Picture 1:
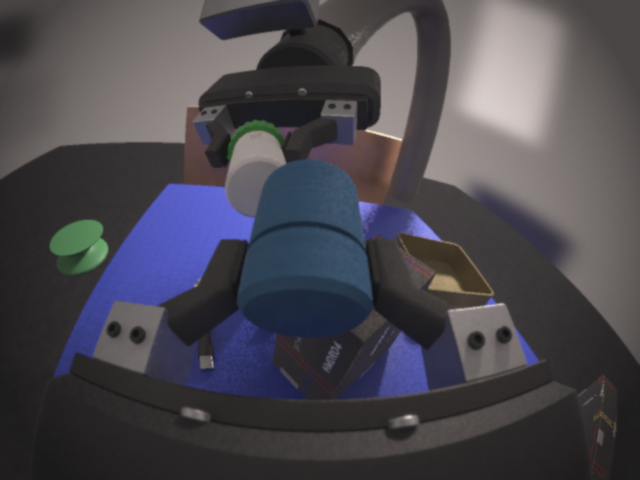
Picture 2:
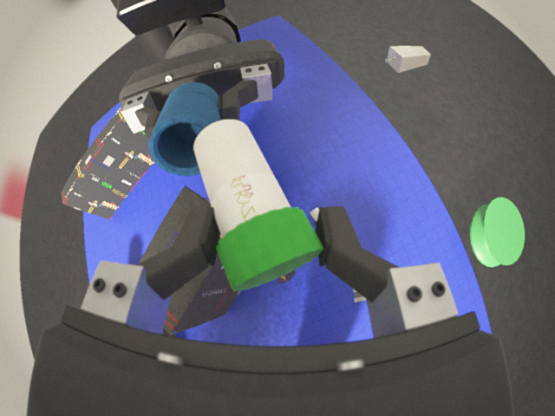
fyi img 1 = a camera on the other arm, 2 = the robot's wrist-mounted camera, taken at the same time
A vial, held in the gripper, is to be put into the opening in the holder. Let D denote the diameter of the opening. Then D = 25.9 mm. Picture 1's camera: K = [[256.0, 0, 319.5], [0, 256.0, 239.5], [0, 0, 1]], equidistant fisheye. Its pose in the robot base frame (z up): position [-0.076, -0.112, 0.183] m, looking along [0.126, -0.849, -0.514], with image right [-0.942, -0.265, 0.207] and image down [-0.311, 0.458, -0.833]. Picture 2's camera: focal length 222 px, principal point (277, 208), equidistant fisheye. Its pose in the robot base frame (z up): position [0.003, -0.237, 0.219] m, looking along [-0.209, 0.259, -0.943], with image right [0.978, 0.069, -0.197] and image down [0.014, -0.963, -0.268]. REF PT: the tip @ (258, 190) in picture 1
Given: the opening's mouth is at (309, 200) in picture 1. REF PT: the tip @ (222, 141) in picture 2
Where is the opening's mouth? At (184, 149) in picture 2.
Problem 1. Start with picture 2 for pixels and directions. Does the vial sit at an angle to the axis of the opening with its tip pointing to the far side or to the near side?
Near side
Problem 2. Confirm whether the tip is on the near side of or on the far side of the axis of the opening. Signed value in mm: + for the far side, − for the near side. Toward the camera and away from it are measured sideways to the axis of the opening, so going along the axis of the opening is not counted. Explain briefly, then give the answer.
Picture 2: tip at (222, 141), opening at (184, 149)
Picture 1: tip at (258, 190), opening at (309, 200)
Let g be the gap along the axis, d the offset away from picture 2's camera, and s the offset to the right in picture 2
s ≈ 16.2 mm
In picture 2 it looks -6.1 mm out along the axis: 0.61 g + 0.78 d - 0.1 s = -6.1
In picture 1 it looks 3.1 mm out along the axis: 0.65 g - 0.69 d - 0.31 s = 3.1
Solving: g = 3.5 mm, d = -8.5 mm
So: -8.5
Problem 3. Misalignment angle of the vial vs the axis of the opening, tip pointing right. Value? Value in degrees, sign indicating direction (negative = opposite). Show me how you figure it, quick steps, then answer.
Tip at (222, 141)
50 mm back along its center line: (269, 250)
If it were straight, that would be at (227, 250)
The difference has a component of 46.7 px right
At about 3.3 px/mm, that's 46.7 / 3.3 = 14.2 mm
Its rear end leans asin(14.2 / 50) = 16° that way, so its tip points left
So: -16
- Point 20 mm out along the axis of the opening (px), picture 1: (310, 168)
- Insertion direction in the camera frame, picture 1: [0.00, 0.76, -0.65]
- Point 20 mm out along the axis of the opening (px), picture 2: (179, 181)
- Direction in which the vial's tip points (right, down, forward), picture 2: [-0.41, -0.83, 0.37]
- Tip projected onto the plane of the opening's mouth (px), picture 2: (222, 136)
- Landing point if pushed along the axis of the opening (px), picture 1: (256, 196)
